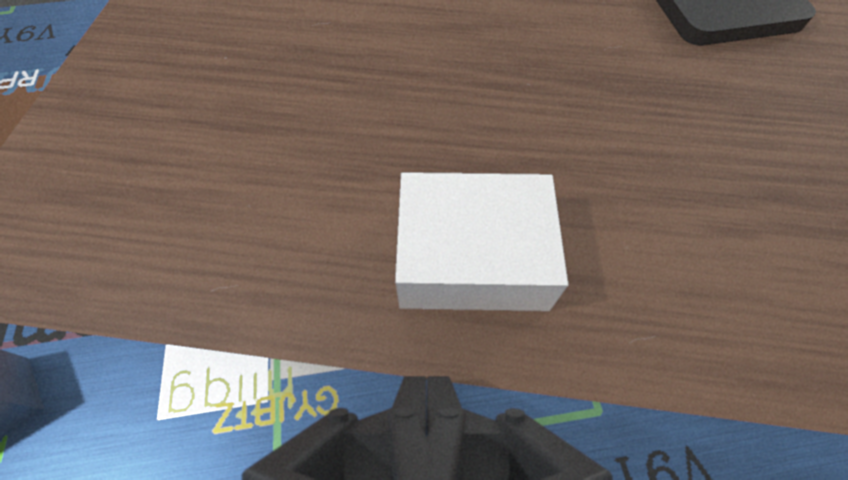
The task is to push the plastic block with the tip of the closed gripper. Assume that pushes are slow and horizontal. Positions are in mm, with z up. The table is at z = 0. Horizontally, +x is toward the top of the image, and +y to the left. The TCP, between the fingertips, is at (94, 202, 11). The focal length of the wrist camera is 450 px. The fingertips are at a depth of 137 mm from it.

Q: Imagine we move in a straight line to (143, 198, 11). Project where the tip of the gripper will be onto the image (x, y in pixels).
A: (438, 258)

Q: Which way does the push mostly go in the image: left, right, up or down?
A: up

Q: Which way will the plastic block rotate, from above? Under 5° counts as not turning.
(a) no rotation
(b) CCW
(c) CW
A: c
